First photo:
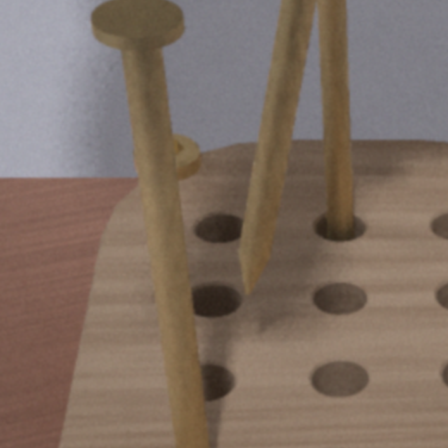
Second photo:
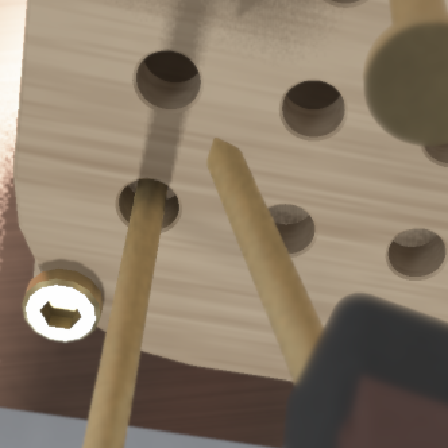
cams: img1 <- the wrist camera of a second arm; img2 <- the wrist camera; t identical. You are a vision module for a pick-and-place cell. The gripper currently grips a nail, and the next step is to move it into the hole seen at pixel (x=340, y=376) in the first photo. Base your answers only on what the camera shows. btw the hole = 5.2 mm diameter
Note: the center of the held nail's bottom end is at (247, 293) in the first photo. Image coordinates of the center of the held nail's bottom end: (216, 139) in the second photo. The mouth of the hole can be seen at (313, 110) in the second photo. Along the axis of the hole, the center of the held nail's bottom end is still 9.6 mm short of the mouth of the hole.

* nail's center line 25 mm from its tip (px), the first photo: (293, 34)
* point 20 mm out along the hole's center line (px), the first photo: (332, 202)
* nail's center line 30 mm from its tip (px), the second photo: (305, 346)
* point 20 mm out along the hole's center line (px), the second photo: (315, 241)
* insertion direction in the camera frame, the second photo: [-0.04, -0.60, 0.80]
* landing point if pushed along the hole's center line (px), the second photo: (222, 83)
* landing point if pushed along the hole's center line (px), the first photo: (254, 373)
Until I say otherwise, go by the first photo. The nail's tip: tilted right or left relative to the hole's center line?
left
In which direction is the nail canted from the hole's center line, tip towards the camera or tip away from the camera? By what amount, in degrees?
towards, 7.0°
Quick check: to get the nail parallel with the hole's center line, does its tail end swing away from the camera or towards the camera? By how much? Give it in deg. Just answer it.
towards, 7.0°
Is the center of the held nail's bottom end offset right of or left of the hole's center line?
left
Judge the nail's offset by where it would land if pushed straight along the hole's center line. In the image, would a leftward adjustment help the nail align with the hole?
No
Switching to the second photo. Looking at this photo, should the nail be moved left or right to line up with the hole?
It should be moved right.
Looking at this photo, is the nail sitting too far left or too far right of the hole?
It's sitting too far left.
